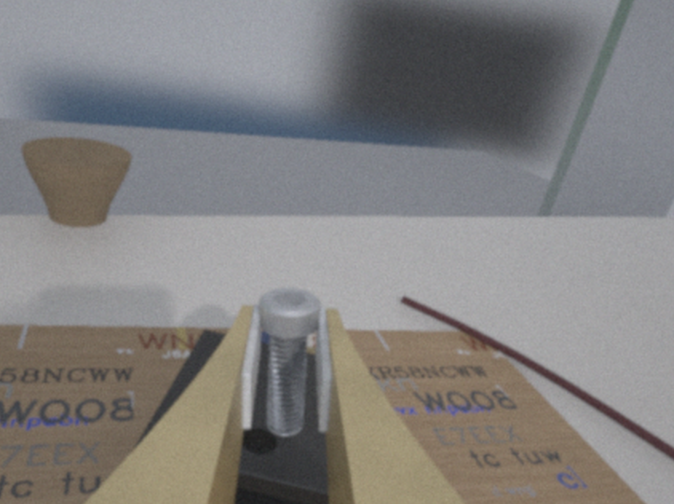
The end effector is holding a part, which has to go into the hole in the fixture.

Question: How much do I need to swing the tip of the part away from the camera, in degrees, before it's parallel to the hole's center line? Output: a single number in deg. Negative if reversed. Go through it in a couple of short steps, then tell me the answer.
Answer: If it were straight, the part would be seen about 50° from end-on
It's seen about 52° from end-on
Its top leans 52 - 50 = 2° away from the camera, so its tip points toward the camera
=> 2
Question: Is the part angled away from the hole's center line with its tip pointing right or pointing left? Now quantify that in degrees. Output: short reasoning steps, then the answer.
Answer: Tip at (284, 425)
30 mm back along its center line: (288, 346)
If it were straight, that would be at (300, 350)
The difference has a component of 12.8 px left
At about 3.25 px/mm, that's 12.8 / 3.25 = 3.9 mm
Its top leans asin(3.9 / 30) = 7° that way, so its tip points right
=> 7 deg right
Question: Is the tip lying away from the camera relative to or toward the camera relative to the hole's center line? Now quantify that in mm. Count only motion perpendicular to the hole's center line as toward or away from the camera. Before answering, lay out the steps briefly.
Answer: Tip at (284, 425), hole at (258, 440)
Gap along the axis ≈ 12.0 mm
Pushed straight in, it lands at (279, 452)
Its miss has a component of 7.9 px toward the camera
Scale that way ≈ 2.04 px/mm
Offset = 7.9 / 2.04 = 3.9 mm
=> 3.9 mm toward
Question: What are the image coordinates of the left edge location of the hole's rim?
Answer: (240, 437)
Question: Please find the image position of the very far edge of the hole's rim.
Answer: (261, 428)
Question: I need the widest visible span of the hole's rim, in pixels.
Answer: 38
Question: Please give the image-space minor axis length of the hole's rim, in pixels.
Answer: 26
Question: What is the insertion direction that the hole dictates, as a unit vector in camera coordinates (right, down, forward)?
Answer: [-0.17, 0.88, 0.45]
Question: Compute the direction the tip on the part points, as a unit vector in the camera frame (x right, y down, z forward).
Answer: [-0.04, 0.91, 0.41]
